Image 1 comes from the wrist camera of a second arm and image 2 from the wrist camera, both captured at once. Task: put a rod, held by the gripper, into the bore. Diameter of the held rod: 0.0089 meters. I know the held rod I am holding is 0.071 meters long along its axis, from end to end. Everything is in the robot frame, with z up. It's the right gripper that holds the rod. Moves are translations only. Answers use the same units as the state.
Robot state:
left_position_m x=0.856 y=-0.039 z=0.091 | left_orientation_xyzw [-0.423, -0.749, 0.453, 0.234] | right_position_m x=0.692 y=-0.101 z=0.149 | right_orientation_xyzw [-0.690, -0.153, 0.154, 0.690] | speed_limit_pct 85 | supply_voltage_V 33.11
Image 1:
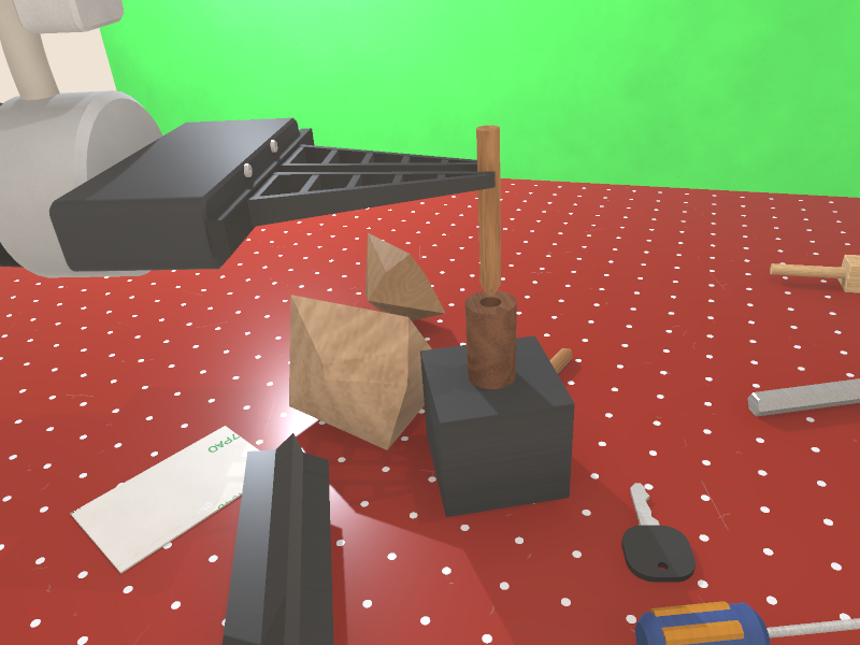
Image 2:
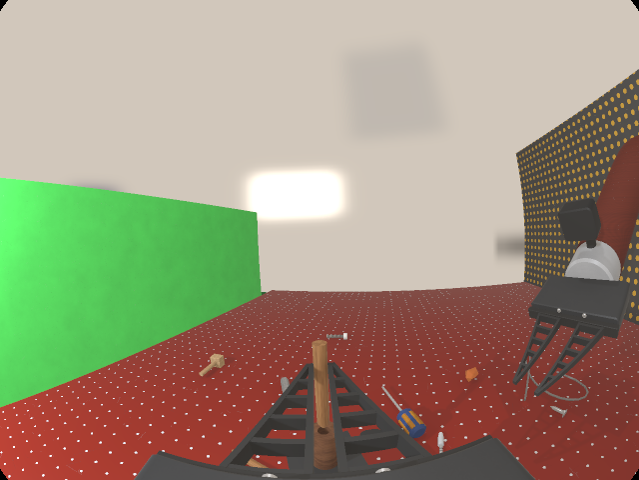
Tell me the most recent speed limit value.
85%
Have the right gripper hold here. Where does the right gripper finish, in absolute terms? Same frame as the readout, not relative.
x=0.692 y=-0.101 z=0.149
